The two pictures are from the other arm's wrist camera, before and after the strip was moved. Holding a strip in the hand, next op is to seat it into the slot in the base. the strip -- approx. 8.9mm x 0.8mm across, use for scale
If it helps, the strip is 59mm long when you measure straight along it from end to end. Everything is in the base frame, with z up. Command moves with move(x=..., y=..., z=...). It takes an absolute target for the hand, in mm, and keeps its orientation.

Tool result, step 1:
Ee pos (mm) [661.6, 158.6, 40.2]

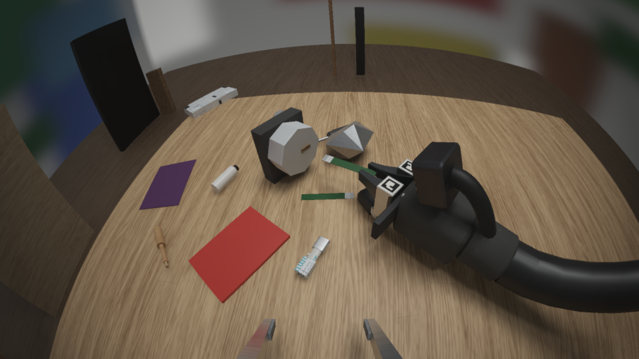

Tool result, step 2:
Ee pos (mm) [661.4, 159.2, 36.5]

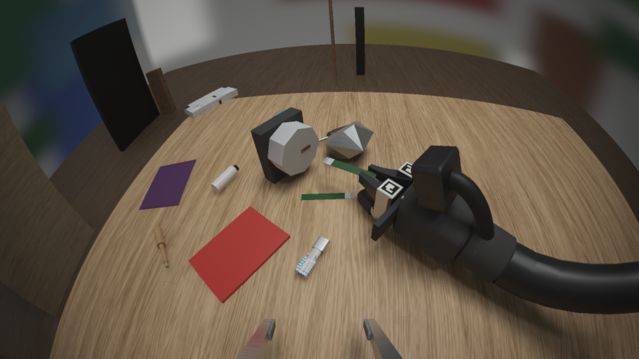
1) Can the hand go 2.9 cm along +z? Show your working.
Now at [661.4, 159.2, 36.5]
Move by [0.0, 0.0, 29.0]
x: 661.4 + 0.0 = 661.4
y: 159.2 + 0.0 = 159.2
z: 36.5 + 29.0 = 65.5
Answer: move(x=661.4, y=159.2, z=65.5)
